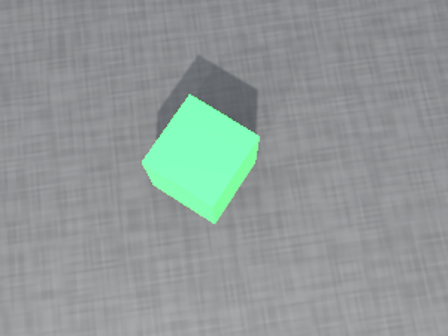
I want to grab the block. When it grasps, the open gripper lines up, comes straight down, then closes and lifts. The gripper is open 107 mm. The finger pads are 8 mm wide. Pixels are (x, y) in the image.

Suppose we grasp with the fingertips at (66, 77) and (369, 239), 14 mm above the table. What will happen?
It's held firmly, and lifts cleanly.
